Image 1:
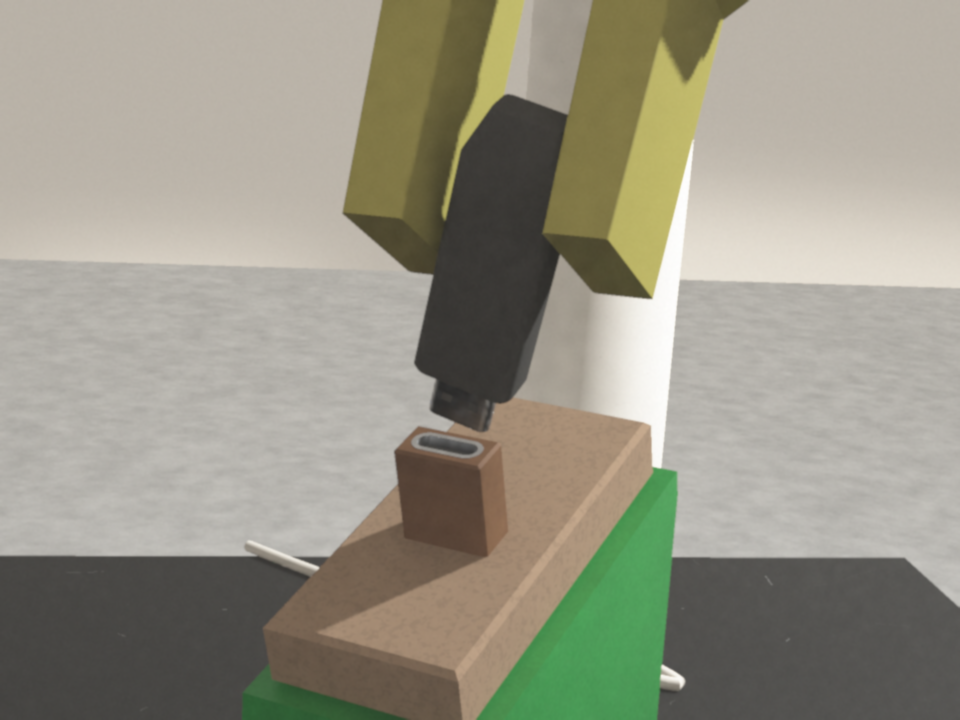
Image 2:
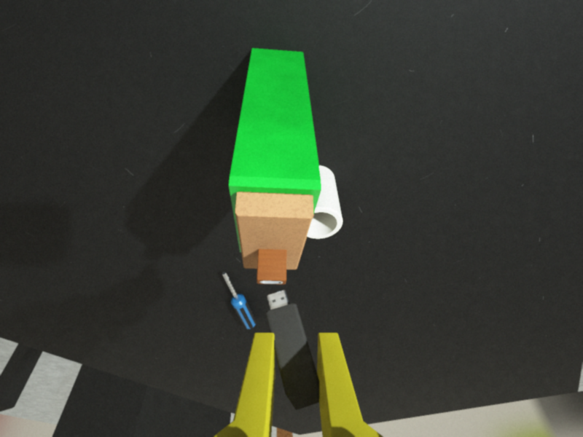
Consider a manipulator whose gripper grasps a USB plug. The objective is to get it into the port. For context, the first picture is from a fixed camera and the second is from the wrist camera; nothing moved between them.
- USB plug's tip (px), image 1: [458, 419]
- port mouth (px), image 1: [447, 445]
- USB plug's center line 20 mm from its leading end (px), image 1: [491, 285]
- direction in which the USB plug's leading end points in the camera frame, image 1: [-0.20, 0.82, 0.54]
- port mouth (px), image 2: [271, 282]
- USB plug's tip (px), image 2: [276, 293]
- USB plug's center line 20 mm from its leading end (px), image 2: [289, 341]
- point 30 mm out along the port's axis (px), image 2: [269, 358]
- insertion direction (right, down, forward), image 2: [0.00, -0.89, 0.45]
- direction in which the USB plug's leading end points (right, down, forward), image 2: [-0.28, -0.84, 0.46]
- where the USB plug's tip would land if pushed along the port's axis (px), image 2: [276, 282]
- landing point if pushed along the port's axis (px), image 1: [461, 449]
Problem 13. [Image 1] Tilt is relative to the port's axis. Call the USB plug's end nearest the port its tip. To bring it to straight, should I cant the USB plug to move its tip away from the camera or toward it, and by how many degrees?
Tip toward the camera, 5°
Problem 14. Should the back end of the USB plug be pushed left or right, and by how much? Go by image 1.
Left, 16°
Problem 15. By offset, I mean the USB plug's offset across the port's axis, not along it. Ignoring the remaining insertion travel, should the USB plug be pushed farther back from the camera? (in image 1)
Yes.
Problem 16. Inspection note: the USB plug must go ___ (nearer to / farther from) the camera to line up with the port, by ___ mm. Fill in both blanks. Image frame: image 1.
Farther from, 1.3 mm
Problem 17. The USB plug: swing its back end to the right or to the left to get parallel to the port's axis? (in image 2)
left
